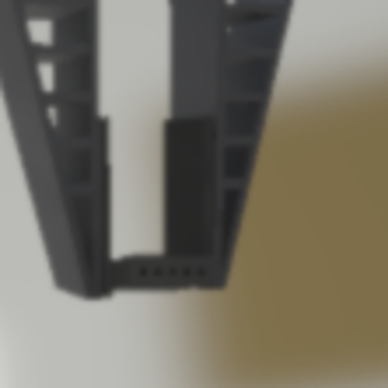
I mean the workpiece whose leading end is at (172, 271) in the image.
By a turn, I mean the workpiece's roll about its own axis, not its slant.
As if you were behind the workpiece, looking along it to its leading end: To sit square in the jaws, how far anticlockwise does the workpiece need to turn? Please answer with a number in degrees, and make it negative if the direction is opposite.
-4

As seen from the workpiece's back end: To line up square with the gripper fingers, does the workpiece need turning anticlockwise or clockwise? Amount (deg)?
Clockwise, 4°

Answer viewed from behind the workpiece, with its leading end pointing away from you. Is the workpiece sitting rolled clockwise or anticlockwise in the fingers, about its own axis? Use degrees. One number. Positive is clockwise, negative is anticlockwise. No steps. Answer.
-4
